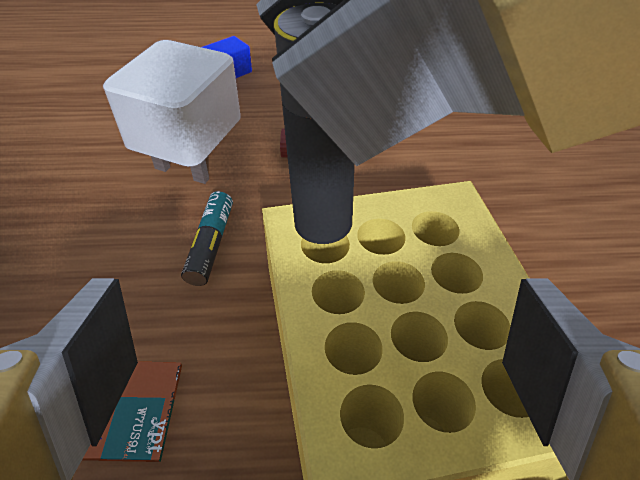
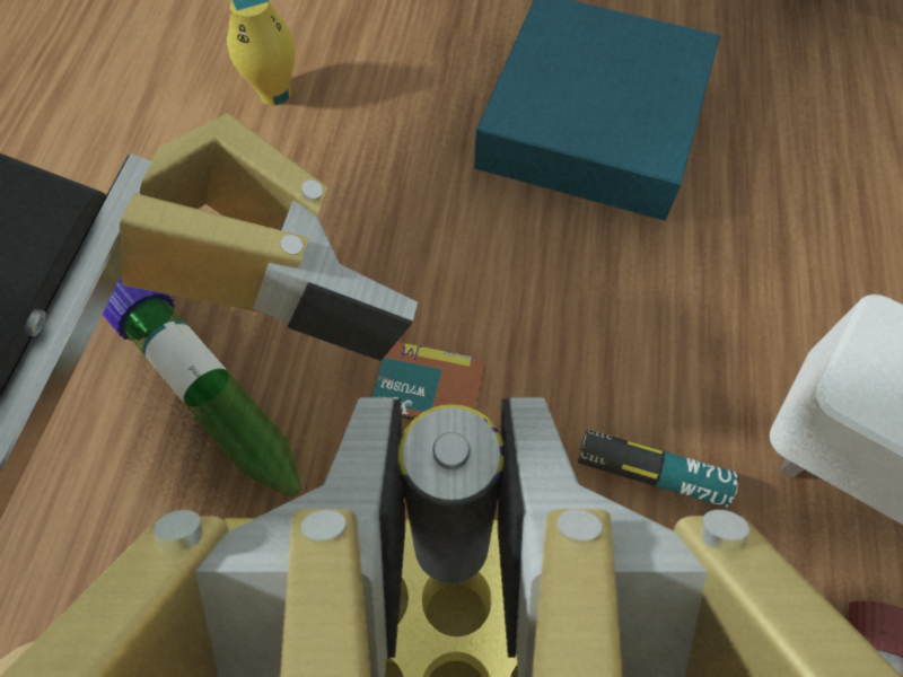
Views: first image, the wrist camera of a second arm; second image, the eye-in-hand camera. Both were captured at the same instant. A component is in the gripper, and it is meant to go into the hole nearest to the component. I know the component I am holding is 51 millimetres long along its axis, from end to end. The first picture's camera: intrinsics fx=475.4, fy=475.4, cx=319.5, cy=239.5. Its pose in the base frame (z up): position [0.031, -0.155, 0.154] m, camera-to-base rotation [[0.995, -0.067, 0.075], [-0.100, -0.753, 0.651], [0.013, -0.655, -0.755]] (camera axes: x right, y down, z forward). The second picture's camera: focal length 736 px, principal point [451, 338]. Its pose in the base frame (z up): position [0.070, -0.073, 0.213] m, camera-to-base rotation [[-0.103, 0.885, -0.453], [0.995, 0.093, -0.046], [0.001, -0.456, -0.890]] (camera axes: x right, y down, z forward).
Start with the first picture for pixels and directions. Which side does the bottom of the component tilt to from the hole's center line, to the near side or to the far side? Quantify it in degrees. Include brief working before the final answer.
If it were straight, the component would be seen about 43° from end-on
It's seen about 42° from end-on
Its upper end leans 43 - 42 = 1° to the near side, so its bottom points to the far side
Answer: Far side, 1°

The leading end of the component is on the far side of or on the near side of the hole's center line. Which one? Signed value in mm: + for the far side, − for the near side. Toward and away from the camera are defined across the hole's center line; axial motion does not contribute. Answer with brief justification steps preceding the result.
Bottom at [323, 223], hole at [338, 291]
Gap along the axis ≈ 32.7 mm
Pushed straight in, it lands at [321, 297]
Its miss has a component of 7.3 px to the near side
Scale that way ≈ 2.77 px/mm
Offset = 7.3 / 2.77 = 2.6 mm
Answer: -2.6

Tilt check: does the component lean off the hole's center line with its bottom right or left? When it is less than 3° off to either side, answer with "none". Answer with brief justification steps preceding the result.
Bottom at [323, 223]
50 mm back along its center line: [316, 19]
If it were straight, that would be at [328, 18]
The difference has a component of 12.1 px left
At about 6.01 px/mm, that's 12.1 / 6.01 = 2.0 mm
Its upper end leans asin(2.0 / 50) = 2° that way, so its bottom points right
Answer: none
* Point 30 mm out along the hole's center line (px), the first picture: [343, 223]
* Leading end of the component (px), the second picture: [451, 545]
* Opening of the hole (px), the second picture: [456, 599]
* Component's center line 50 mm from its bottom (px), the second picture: [451, 452]
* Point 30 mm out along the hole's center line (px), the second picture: [458, 577]
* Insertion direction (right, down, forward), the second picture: [0.00, 0.46, 0.89]
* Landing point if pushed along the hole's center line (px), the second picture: [451, 574]
